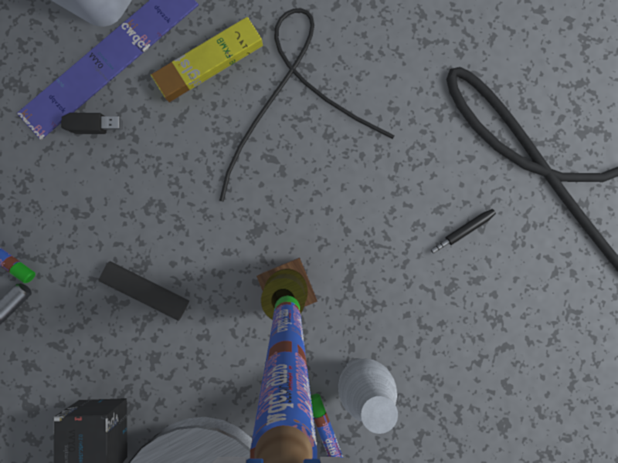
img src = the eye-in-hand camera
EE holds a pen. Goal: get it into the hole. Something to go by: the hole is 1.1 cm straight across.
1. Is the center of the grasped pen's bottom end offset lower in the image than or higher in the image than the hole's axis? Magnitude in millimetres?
higher, 0.3 mm
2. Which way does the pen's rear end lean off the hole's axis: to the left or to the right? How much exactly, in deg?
right, 1 degree
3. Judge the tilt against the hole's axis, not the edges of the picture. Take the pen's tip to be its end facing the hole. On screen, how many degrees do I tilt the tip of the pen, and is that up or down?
4°, down
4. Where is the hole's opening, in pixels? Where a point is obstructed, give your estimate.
[283, 300]
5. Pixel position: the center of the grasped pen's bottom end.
[287, 307]
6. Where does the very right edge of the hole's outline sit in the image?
[295, 300]
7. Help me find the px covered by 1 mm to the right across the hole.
2.2
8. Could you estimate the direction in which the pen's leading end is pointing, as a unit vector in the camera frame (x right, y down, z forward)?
[-0.04, -0.02, 1.00]
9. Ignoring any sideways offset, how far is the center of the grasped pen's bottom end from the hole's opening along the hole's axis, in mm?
Unclear from nearly end-on: about 23 to 45 mm. A side view would help.
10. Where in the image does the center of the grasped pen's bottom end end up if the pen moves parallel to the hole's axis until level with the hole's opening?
[289, 299]
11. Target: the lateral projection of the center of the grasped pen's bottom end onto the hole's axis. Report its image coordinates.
[280, 308]
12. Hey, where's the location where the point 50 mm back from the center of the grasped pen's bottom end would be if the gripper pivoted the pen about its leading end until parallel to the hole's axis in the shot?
[282, 329]
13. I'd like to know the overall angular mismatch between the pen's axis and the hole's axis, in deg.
4 degrees
